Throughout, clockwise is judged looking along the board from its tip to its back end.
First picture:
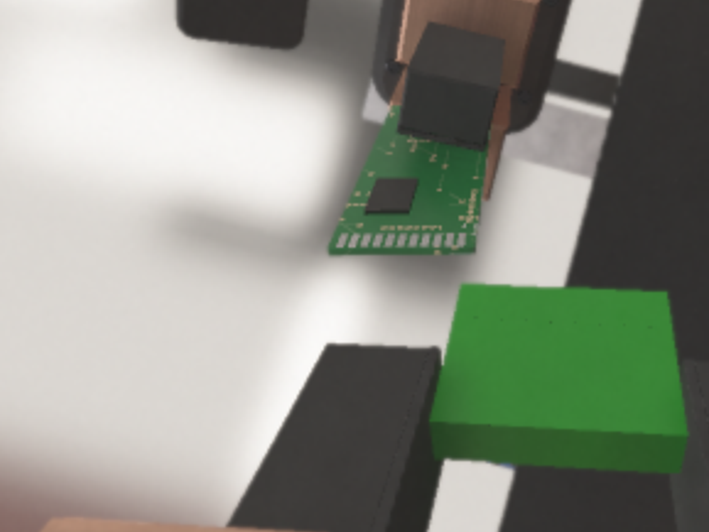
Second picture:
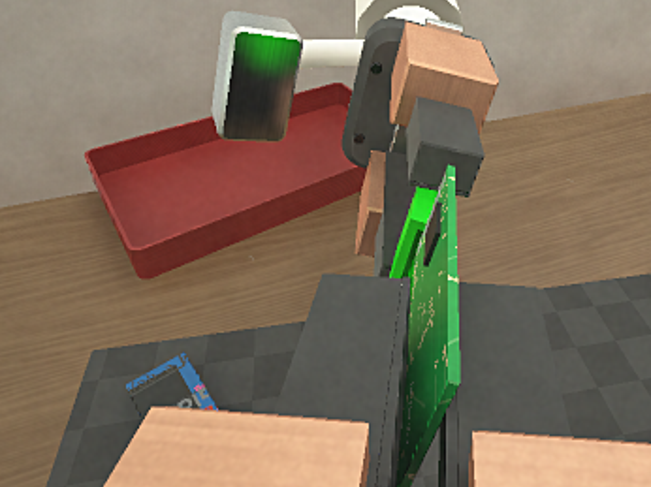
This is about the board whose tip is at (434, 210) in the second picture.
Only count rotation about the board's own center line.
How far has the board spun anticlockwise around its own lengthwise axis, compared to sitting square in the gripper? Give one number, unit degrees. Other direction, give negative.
15
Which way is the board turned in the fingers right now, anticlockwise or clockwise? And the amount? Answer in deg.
15 degrees anticlockwise
